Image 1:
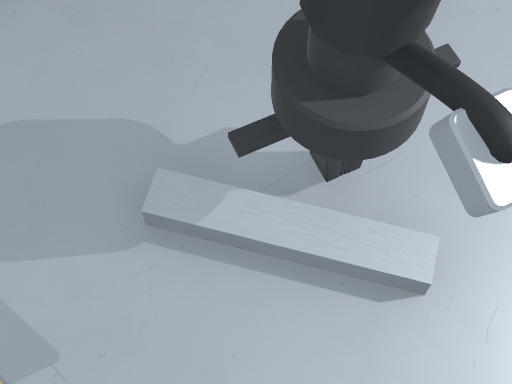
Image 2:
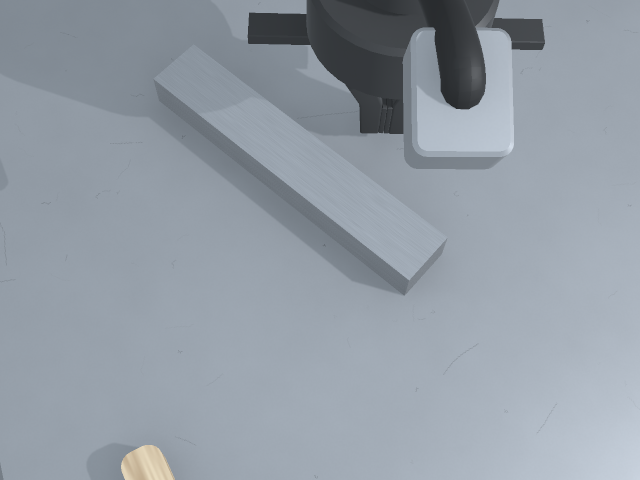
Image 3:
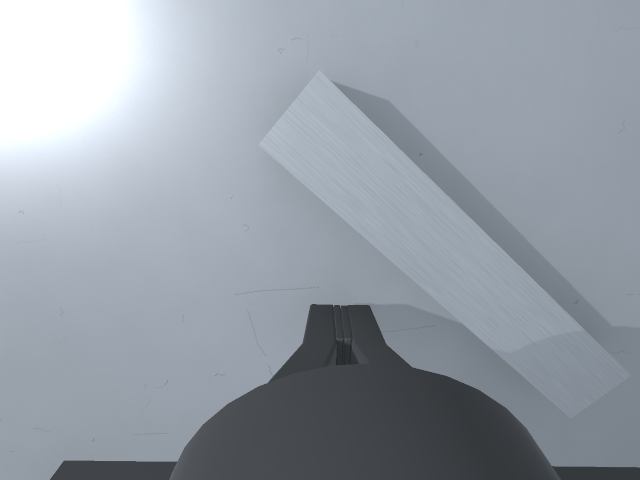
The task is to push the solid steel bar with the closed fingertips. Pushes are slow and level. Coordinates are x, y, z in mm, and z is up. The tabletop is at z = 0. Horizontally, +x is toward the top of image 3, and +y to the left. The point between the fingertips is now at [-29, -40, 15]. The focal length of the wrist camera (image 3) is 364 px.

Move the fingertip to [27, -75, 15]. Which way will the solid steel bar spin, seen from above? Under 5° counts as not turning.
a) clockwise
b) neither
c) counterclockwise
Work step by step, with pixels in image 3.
The push goes from [339, 330] to [442, 190].
In image 3, it goes mostly up.
The center of mass is at [456, 262]. Projected to the push's height, it's at [460, 267].
The push's line passes left of the center of mass.
Pushing up, left of the center of mass, turns it clockwise.
Answer: a

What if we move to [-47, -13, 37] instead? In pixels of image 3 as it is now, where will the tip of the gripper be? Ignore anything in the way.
[262, 411]

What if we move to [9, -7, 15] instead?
[246, 239]

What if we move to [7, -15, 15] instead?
[271, 244]

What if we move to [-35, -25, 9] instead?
[300, 335]
